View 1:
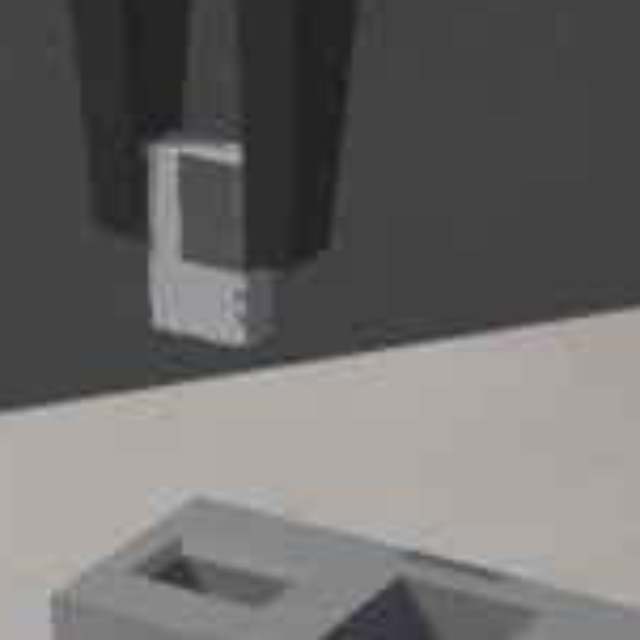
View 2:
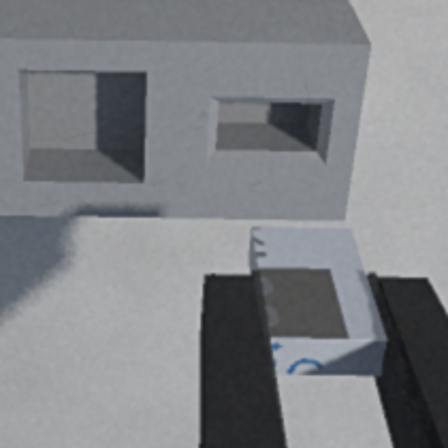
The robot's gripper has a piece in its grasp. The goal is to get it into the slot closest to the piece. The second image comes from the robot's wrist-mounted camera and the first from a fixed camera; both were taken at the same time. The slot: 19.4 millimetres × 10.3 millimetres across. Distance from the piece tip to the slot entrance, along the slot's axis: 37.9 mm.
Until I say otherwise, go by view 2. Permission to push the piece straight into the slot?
Yes. It's lined up and straight, so push it straight in.
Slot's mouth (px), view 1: (219, 571)
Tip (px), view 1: (211, 329)
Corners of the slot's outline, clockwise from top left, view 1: (142, 570), (182, 543), (295, 572), (257, 601)
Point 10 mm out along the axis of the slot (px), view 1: (217, 509)
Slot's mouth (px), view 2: (269, 131)
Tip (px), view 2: (299, 244)
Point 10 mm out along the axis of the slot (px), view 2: (275, 156)
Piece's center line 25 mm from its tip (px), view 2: (323, 347)
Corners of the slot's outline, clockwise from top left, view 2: (219, 105), (323, 107), (317, 156), (216, 154)
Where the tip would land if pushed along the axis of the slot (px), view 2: (272, 133)
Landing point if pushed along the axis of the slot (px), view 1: (217, 569)
